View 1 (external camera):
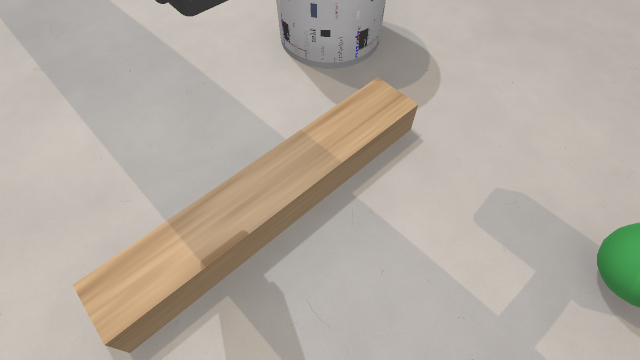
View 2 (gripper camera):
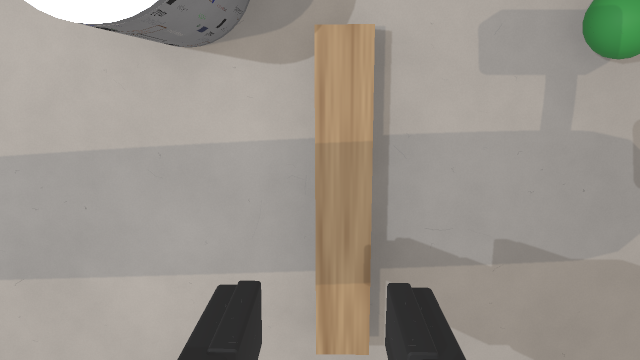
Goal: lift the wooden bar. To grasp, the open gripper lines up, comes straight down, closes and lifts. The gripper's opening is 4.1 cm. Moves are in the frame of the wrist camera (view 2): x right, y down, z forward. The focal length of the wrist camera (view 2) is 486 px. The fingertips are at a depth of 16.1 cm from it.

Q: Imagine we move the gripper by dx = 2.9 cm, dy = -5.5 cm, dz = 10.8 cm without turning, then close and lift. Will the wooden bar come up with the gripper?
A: No.

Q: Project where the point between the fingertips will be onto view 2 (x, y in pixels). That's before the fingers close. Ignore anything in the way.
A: [374, 160]

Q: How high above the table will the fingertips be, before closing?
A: 1.0 cm
